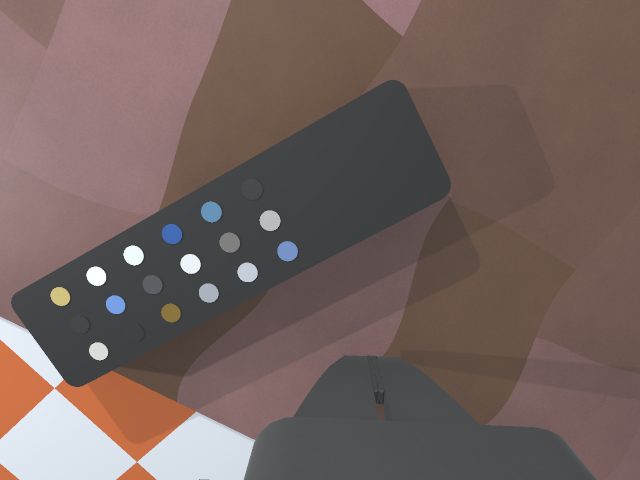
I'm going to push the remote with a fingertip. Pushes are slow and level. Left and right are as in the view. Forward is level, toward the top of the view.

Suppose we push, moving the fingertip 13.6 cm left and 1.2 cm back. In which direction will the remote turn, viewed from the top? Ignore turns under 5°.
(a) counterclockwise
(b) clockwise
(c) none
c

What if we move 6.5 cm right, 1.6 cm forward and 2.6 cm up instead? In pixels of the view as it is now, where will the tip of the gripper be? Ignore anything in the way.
(596, 361)
